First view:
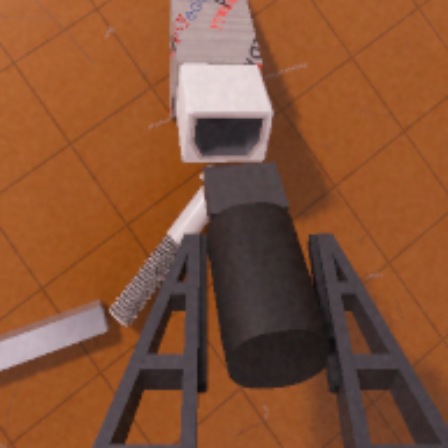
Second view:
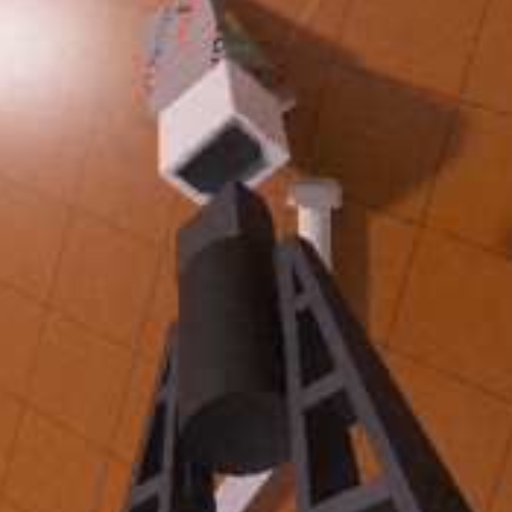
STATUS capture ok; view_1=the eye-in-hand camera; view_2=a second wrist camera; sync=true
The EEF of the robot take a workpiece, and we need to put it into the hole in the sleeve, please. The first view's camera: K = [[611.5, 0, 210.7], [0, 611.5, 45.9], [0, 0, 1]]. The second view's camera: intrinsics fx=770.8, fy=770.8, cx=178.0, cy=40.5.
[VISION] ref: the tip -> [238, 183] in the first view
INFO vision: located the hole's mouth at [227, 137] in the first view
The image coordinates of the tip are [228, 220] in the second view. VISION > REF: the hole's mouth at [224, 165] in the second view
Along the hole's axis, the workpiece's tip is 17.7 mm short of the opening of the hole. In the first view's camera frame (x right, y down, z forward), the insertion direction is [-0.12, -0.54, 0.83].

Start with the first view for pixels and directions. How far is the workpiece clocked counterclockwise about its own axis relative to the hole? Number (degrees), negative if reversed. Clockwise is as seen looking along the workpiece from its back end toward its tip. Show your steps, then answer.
Across its tip, its midline runs from [203, 186] to [273, 180]
Matched to the hole, that would run from [203, 184] to [273, 182]
So it's rolled about 5° counterclockwise
=> 5
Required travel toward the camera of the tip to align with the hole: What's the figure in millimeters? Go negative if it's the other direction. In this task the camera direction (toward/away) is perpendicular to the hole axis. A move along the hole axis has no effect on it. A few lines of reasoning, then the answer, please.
The first view: tip at [238, 183], hole at [227, 137]
The second view: tip at [228, 220], hole at [224, 165]
Let g be the gap along the axis, d the offset away from the first view's camera, and s the offset to the right in the first view
s ≈ 0.3 mm
In the first view it looks 11.1 mm out along the axis: 0.67 g + 0.74 d = 11.1
In the second view it looks -0.6 mm across the axis (right is positive): 0.81 d + 0.59 s = -0.6
Solving: g = 17.6 mm, d = -1.0 mm
=> -1.0
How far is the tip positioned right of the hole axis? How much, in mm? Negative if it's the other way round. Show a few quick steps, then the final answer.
Tip at [238, 183], hole at [227, 137]
Gap along the axis ≈ 17.7 mm
Pushed straight in, it lands at [227, 134]
Its miss has a component of 1.0 px right
Scale that way ≈ 3.8 px/mm
Offset = 1.0 / 3.8 = 0.3 mm
=> 0.3
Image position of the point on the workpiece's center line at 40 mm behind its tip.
[273, 335]
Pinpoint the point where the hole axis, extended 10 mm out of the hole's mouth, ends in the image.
[233, 164]
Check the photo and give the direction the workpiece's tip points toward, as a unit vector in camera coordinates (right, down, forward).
[-0.12, -0.50, 0.85]
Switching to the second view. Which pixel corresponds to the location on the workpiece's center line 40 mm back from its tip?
[242, 404]
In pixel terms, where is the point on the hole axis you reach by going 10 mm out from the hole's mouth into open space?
[228, 196]
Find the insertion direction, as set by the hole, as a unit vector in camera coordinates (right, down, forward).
[-0.03, -0.48, 0.88]
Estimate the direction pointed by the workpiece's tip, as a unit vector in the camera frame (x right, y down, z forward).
[0.01, -0.46, 0.89]
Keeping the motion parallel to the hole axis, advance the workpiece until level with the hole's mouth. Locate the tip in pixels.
[221, 162]
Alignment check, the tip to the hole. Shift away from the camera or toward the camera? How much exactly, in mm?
Away, 0.8 mm
